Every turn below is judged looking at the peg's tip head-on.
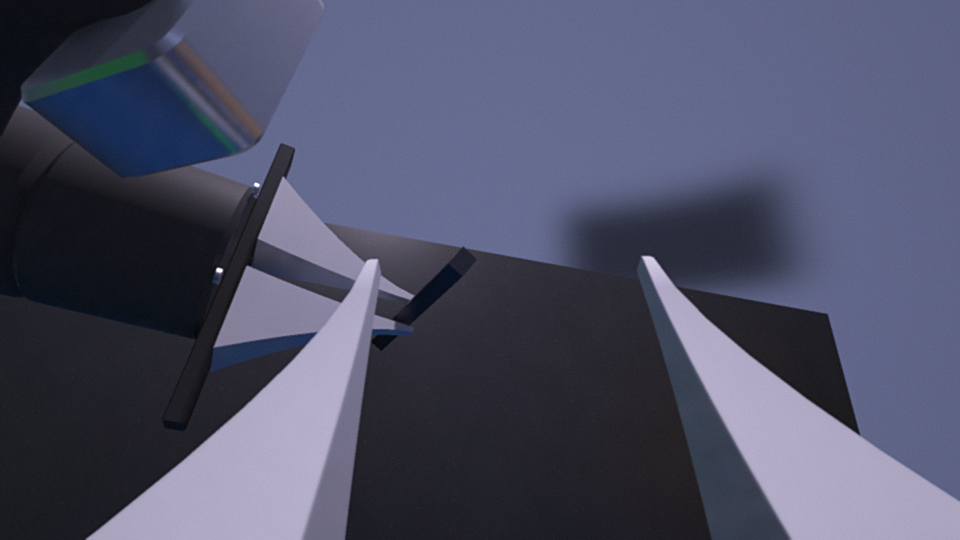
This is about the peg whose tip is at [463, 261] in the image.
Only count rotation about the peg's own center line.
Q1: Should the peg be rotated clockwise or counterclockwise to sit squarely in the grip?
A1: Counterclockwise
